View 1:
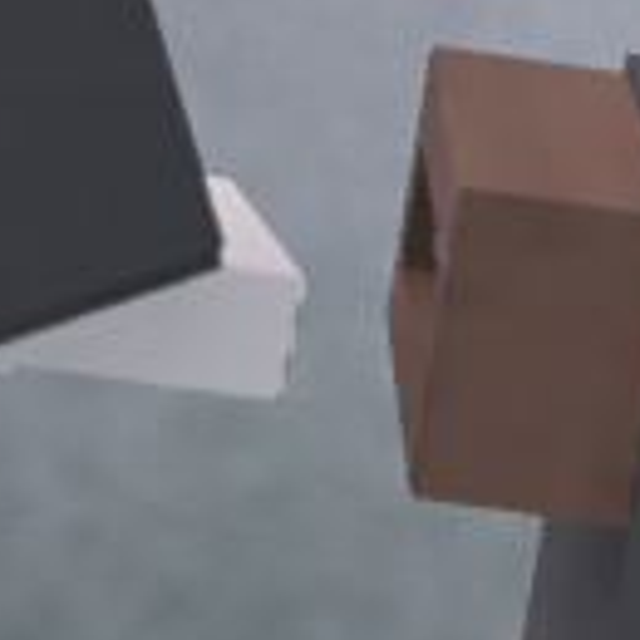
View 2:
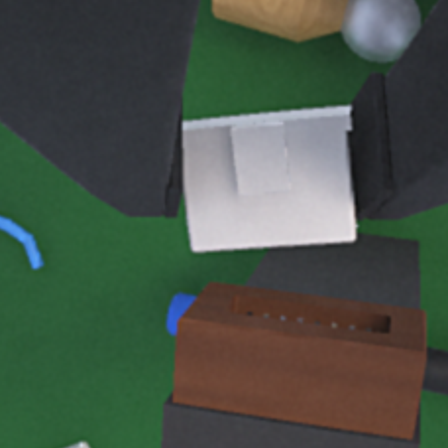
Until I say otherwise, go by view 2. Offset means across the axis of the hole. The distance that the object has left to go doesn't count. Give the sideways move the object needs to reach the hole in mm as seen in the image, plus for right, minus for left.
+5.7 mm
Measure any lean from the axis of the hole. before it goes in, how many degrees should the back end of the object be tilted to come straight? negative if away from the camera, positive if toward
-3°
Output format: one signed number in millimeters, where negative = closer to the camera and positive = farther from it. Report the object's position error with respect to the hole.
2.2
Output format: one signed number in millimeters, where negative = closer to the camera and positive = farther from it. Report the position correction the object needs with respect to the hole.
-2.2
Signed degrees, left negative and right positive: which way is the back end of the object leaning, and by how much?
-10°
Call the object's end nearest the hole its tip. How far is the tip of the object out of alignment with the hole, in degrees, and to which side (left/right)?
10 degrees, right
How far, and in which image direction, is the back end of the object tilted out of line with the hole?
10° to the left
